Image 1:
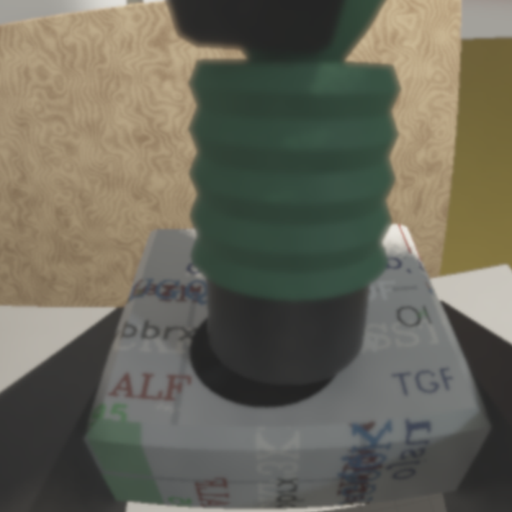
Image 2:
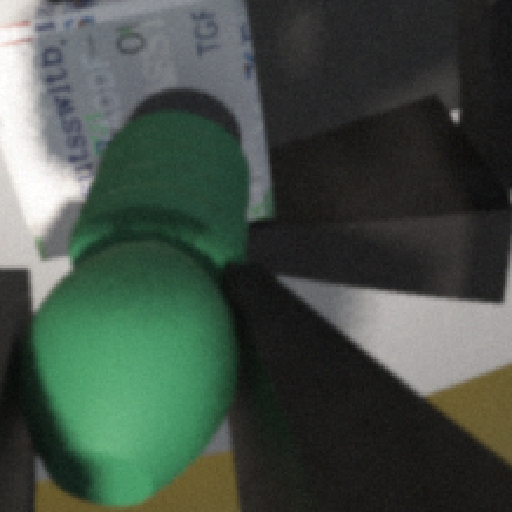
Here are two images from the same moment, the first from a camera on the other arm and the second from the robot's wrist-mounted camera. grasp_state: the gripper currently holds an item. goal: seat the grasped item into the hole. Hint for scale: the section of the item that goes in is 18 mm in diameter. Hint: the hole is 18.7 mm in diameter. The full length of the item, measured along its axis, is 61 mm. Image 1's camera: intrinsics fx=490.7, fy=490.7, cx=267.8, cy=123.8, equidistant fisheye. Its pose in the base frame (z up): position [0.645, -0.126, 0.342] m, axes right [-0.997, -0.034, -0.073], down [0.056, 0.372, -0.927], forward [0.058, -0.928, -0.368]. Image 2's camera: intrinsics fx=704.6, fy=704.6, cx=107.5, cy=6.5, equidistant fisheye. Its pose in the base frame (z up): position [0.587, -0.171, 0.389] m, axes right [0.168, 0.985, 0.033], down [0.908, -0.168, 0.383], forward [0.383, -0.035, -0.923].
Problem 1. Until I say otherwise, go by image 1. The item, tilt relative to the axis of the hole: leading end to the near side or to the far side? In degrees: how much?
13° to the near side
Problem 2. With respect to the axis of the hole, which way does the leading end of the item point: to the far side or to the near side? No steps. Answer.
Near side
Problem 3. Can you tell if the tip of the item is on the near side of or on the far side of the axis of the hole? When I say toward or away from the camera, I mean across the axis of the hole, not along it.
Near side
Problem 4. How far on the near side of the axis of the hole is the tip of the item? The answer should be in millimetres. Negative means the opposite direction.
+0.6
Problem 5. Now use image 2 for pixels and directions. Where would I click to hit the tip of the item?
(183, 137)
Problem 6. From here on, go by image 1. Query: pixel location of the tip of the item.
(285, 339)
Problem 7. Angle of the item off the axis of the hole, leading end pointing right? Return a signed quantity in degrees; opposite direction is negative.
-1
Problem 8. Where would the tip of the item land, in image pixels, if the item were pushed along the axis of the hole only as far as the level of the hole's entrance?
(285, 351)
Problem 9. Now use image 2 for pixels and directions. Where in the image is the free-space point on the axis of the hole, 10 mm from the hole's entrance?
(187, 178)
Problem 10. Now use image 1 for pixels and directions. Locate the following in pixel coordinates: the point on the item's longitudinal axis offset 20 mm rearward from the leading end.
(292, 176)
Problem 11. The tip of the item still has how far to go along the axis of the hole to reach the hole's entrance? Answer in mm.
2.0 mm
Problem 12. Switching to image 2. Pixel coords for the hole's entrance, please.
(180, 144)
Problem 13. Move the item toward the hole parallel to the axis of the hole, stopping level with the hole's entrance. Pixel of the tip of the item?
(182, 131)
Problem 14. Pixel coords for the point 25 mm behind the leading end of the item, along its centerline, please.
(161, 237)
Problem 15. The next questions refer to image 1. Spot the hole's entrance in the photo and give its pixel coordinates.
(266, 347)
